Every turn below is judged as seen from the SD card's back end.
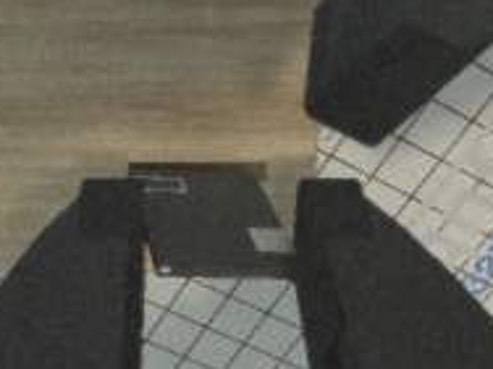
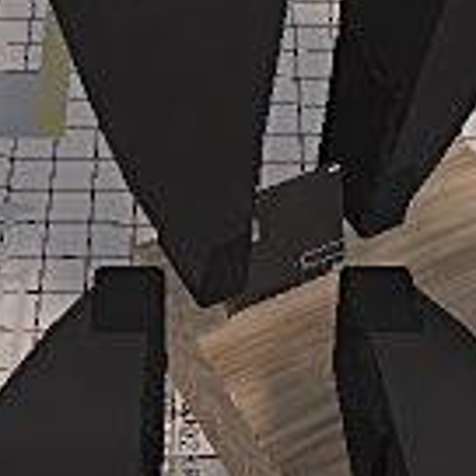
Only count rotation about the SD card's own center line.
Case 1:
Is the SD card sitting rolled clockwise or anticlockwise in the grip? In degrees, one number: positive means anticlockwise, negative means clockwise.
-9

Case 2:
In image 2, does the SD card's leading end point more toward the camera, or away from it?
Away
